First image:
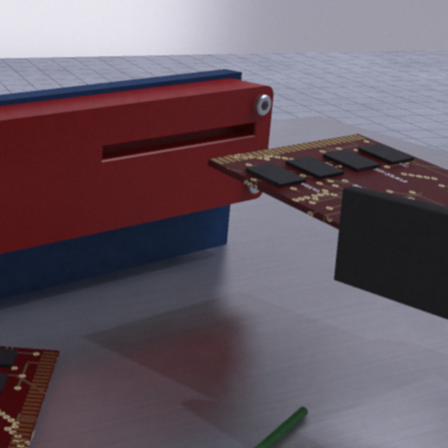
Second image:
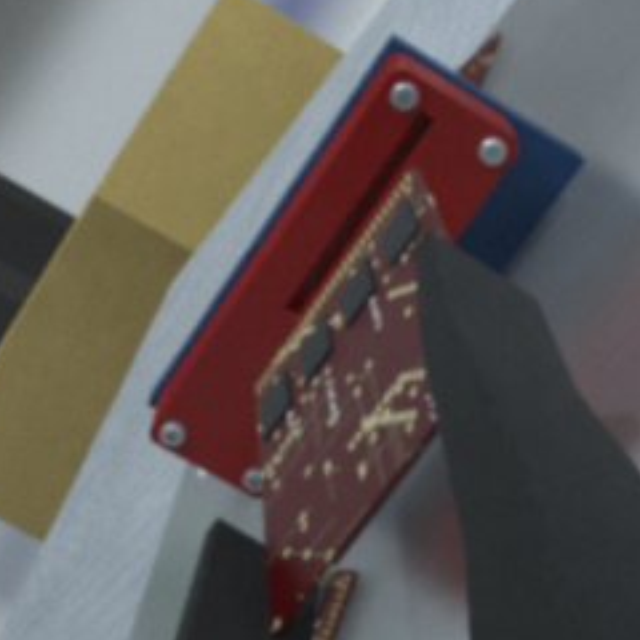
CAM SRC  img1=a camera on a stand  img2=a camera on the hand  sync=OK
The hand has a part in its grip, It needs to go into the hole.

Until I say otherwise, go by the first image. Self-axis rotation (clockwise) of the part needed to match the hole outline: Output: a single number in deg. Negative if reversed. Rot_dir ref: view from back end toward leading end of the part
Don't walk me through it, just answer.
-1
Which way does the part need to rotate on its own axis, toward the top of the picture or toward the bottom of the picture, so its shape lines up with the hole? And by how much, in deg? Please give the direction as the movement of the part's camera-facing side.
Down, 1 degree
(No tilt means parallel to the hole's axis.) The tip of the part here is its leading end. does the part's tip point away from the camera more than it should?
no
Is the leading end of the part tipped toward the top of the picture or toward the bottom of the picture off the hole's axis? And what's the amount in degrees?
Up, 8 degrees
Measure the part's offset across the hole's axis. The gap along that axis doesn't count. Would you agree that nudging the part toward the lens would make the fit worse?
Yes
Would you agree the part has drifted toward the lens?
Yes
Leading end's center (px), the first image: (286, 148)
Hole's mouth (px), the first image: (183, 140)
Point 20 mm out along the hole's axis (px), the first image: (233, 154)
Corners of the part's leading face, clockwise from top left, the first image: (210, 158), (355, 133), (354, 139), (209, 164)
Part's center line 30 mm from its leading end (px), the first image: (380, 189)
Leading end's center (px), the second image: (334, 280)
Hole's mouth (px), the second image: (357, 217)
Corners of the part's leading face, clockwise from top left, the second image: (409, 168), (416, 172), (264, 385), (257, 382)
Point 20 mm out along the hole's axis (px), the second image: (358, 253)
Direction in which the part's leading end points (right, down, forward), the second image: [-0.12, -0.33, 0.94]
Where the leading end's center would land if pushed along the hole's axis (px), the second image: (337, 206)
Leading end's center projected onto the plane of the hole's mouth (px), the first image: (183, 122)
